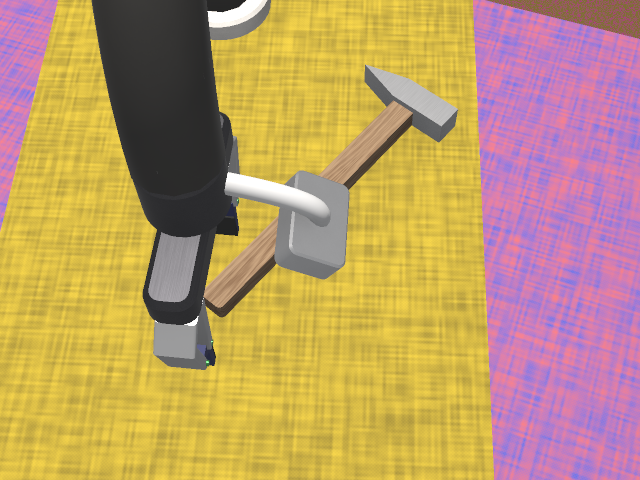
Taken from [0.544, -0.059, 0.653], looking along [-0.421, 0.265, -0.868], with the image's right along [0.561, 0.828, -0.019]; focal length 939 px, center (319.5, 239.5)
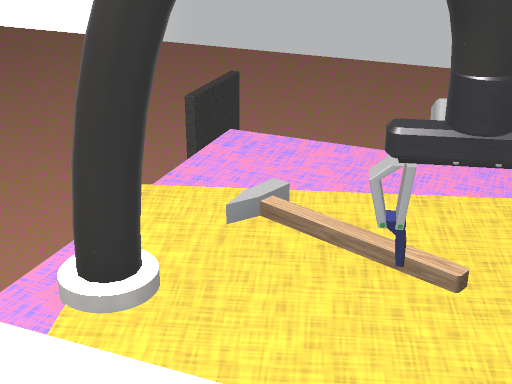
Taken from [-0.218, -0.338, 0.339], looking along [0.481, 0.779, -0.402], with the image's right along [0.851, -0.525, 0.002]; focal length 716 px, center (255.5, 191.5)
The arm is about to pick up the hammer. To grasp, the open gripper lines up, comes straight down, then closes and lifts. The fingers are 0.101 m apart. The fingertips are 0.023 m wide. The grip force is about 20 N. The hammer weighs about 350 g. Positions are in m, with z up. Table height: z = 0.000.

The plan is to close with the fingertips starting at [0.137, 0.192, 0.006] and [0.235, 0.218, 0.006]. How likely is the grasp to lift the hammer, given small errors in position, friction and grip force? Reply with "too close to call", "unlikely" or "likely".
likely
